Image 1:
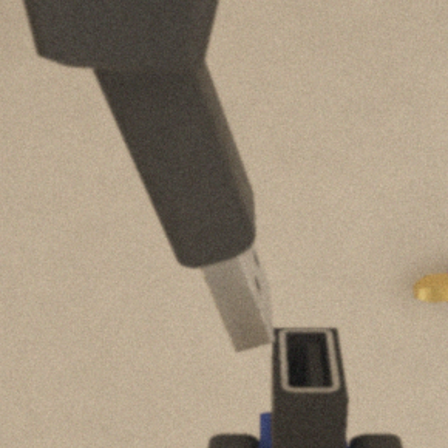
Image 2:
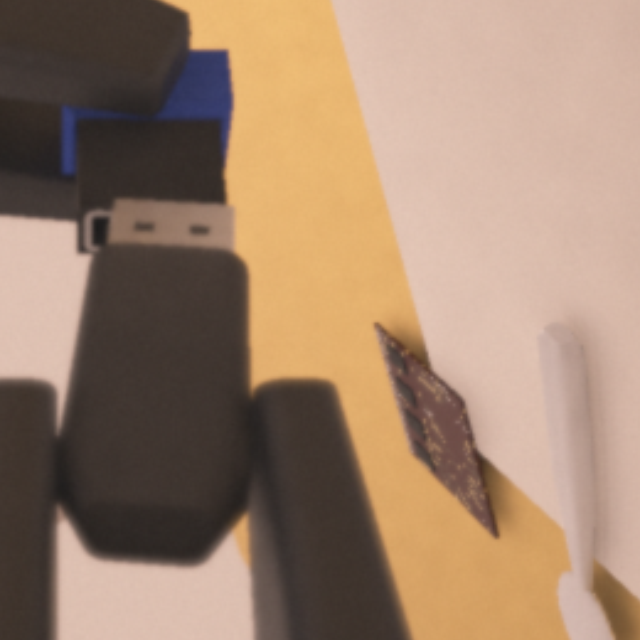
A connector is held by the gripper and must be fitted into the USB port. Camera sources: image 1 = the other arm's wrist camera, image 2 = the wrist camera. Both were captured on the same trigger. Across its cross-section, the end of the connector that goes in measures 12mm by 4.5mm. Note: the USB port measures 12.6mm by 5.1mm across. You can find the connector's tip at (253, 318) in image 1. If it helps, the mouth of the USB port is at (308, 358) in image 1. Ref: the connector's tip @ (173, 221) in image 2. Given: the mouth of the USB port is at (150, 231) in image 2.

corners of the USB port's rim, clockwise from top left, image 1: (284, 331), (326, 331), (334, 388), (287, 388)
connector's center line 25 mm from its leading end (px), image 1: (173, 118)
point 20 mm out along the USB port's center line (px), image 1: (314, 192)
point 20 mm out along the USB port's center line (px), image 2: (157, 384)
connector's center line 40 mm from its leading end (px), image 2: (152, 470)
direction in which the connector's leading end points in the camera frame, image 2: [0.11, -0.51, 0.85]
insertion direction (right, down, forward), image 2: [0.01, -0.76, 0.65]
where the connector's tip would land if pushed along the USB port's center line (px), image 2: (171, 190)
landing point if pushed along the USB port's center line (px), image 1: (253, 350)

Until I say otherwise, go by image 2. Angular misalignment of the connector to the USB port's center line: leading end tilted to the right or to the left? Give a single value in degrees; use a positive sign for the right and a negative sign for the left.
+4

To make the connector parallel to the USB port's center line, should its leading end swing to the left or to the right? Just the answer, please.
left

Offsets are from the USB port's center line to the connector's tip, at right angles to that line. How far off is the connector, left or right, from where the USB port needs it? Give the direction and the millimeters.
2.4 mm right

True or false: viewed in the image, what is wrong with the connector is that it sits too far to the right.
True

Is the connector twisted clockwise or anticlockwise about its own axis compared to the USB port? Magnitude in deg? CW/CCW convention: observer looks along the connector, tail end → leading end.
anticlockwise, 1°

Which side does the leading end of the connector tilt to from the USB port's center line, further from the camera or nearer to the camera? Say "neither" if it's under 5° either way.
further

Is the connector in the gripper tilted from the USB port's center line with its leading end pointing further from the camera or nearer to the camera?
further

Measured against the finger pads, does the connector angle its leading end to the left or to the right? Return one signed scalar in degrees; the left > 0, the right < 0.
-6

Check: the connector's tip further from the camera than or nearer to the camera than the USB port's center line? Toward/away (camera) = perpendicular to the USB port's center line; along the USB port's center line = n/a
nearer

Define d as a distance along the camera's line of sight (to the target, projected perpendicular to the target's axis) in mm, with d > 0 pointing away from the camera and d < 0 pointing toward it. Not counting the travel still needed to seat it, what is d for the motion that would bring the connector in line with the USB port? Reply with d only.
6.0

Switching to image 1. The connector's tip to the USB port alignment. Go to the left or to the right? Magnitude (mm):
right, 6.3 mm
